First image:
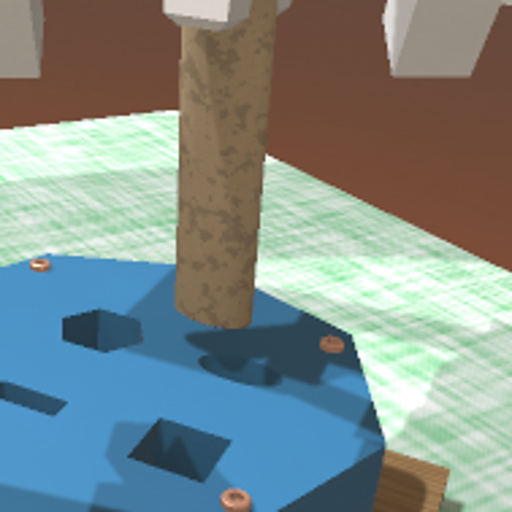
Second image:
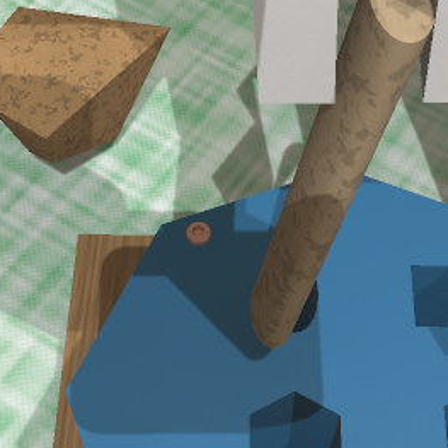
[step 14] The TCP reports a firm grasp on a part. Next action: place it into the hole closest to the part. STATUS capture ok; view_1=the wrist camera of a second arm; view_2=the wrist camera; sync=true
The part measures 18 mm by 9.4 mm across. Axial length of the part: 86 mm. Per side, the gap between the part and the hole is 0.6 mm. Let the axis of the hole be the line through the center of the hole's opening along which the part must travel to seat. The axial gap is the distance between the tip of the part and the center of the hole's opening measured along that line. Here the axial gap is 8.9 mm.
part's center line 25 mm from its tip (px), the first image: (217, 218)
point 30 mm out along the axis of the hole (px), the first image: (257, 245)
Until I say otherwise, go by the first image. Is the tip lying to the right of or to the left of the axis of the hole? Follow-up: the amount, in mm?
7.5 mm left
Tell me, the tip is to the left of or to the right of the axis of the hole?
left
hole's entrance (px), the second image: (293, 293)
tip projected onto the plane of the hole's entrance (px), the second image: (271, 331)
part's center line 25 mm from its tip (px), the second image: (299, 244)
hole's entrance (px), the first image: (240, 370)
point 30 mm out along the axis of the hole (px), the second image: (301, 213)
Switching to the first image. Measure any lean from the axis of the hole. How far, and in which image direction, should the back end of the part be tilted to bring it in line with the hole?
3° to the right
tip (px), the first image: (212, 314)
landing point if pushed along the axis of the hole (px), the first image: (208, 349)
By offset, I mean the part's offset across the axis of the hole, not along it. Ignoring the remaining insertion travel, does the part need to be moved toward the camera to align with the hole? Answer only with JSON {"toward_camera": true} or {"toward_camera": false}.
{"toward_camera": true}
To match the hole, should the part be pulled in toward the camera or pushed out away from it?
Pulled in
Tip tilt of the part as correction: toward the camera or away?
As correction, the tip should be tilted 9° toward the camera.
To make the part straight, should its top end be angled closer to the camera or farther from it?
It should be angled farther from the camera.
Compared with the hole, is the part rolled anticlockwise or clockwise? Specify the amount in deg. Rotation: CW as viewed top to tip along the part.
1° clockwise
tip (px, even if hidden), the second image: (272, 310)
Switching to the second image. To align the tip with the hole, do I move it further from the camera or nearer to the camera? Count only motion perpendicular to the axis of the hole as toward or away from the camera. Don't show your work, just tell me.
further
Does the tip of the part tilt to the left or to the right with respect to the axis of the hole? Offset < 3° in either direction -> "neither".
left
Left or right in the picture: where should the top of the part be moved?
Left
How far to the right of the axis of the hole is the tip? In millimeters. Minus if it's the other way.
-4.2
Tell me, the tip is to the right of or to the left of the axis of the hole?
left
